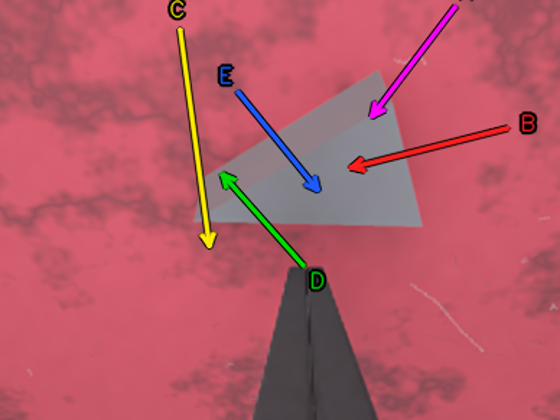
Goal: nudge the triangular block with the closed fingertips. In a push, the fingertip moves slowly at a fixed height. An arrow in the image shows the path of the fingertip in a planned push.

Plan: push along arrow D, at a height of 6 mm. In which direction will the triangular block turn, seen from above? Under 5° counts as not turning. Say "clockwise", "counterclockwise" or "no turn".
clockwise
